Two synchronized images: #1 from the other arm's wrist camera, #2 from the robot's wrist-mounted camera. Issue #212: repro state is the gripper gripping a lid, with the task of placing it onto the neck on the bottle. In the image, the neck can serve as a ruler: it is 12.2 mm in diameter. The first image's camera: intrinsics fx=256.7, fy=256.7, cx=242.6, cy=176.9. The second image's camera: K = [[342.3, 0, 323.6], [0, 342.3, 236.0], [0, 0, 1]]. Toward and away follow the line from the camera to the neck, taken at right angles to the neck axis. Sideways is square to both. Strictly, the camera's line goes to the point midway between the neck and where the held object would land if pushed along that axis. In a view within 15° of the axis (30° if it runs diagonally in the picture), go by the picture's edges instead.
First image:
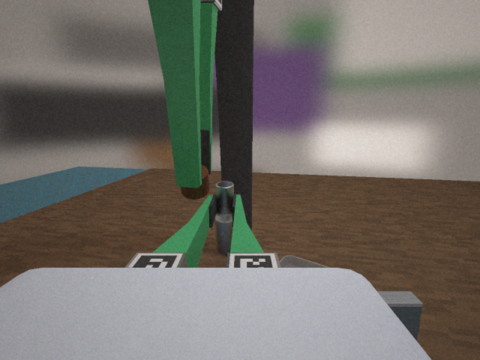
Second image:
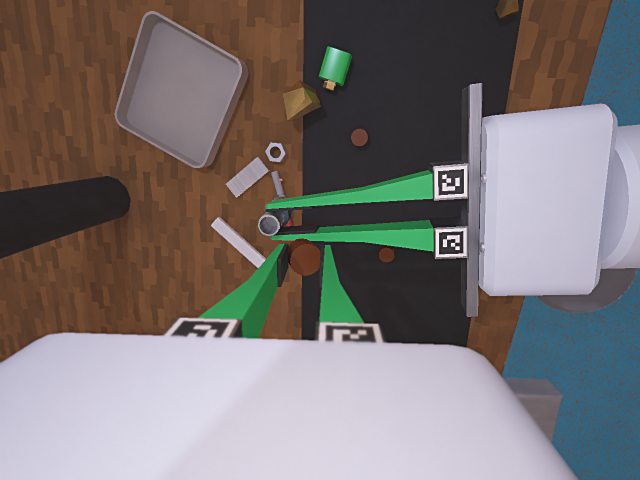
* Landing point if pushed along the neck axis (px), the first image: (195, 194)
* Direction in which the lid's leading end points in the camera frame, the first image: [-0.02, 0.79, 0.61]
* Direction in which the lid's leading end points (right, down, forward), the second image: [-0.27, -0.20, 0.94]
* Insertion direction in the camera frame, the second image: [0.02, -0.27, 0.96]
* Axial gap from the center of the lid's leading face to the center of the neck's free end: 2.6 mm
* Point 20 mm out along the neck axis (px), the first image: (223, 155)
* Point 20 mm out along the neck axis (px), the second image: (261, 235)
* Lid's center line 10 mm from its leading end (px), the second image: (304, 258)

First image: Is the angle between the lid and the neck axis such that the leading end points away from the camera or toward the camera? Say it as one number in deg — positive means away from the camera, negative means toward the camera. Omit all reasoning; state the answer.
+17

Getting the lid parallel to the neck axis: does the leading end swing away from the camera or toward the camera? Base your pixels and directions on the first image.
Toward

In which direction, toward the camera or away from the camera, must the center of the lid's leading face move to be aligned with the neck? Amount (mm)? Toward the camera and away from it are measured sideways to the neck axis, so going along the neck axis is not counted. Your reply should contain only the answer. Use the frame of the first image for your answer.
13.7 mm away

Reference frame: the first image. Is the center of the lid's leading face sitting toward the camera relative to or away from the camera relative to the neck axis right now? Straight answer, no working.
Toward
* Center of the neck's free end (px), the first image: (224, 184)
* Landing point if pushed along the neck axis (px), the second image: (301, 251)
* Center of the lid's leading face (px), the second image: (300, 253)
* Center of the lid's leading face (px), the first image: (195, 190)
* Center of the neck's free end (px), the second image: (268, 225)
